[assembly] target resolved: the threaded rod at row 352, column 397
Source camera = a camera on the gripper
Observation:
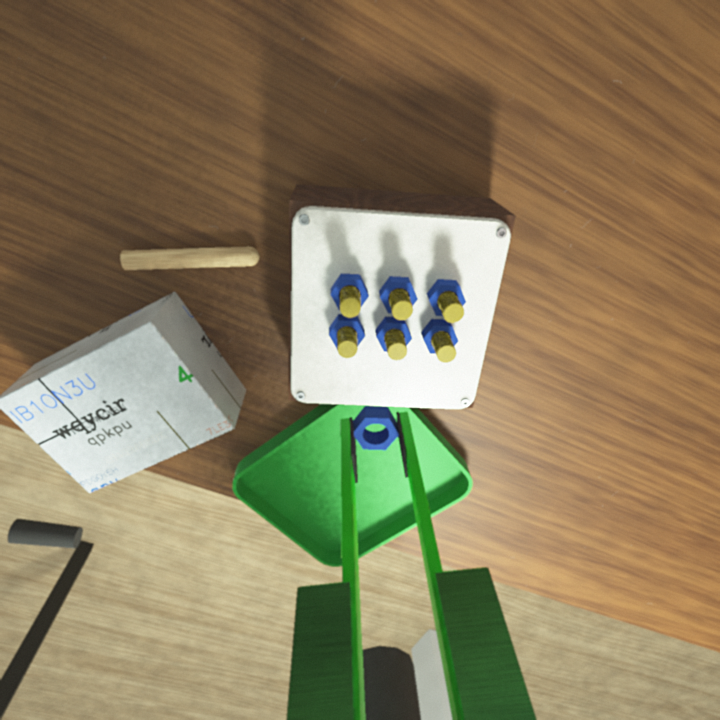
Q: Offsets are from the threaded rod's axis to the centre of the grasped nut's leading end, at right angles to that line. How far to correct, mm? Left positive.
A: -14.8 mm
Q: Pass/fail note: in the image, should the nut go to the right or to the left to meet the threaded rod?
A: To the right
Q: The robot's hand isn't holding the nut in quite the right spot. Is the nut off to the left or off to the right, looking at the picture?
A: It's off to the left.
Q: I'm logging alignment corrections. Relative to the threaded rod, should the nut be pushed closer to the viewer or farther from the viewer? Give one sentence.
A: It should be pushed closer to the viewer.
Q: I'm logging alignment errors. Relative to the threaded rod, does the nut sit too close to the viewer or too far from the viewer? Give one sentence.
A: It sits too far from the viewer.
